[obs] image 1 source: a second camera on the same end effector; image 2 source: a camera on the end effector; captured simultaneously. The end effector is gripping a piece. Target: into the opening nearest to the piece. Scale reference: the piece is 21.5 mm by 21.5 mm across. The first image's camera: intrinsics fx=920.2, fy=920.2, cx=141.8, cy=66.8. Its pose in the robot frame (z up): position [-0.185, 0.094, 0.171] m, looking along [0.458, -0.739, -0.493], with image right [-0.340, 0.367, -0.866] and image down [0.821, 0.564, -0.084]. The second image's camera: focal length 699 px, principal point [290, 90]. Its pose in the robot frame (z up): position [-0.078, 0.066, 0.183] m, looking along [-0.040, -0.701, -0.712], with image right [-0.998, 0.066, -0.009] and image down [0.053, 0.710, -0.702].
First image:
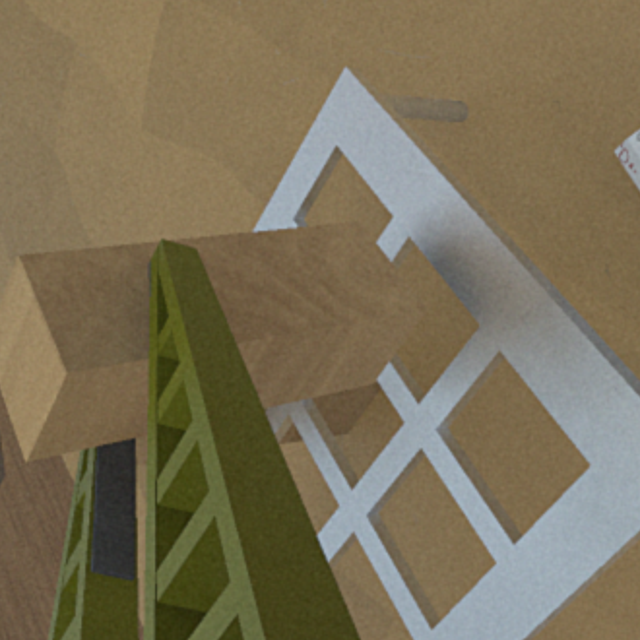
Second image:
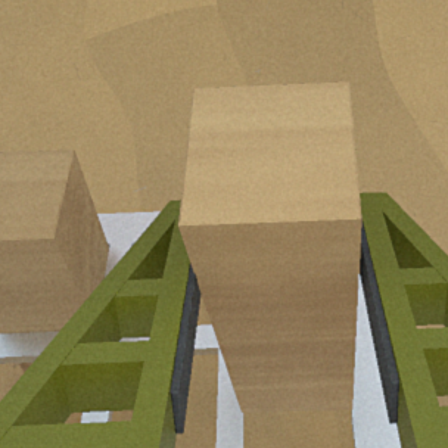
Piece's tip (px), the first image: [367, 301]
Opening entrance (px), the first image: [413, 319]
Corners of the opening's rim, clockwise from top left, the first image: [408, 235], [480, 325], [418, 405], [356, 313]
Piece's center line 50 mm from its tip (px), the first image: [142, 338]
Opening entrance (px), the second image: [296, 395]
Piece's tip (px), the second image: [296, 355]
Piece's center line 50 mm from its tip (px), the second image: [280, 231]
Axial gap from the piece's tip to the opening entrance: 8.5 mm
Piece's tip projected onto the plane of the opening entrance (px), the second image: [296, 373]
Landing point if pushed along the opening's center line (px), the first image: [400, 299]
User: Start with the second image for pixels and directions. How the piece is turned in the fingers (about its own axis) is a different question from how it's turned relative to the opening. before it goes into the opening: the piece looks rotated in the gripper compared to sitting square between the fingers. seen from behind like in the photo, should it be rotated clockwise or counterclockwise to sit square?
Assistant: counterclockwise
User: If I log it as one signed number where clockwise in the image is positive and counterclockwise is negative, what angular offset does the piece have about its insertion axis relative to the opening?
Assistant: 2°
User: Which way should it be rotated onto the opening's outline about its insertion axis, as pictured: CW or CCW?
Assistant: CCW
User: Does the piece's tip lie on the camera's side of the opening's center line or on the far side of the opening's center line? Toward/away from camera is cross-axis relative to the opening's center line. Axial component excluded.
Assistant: Far side
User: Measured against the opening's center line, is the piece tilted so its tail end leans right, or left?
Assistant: Left
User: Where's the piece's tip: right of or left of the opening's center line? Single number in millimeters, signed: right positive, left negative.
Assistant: -0.1
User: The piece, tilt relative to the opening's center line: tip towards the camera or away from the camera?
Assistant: Away
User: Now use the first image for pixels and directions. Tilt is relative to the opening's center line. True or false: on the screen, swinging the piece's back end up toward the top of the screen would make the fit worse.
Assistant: False
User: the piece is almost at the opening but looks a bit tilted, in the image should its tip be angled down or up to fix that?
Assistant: its tip should be angled down.
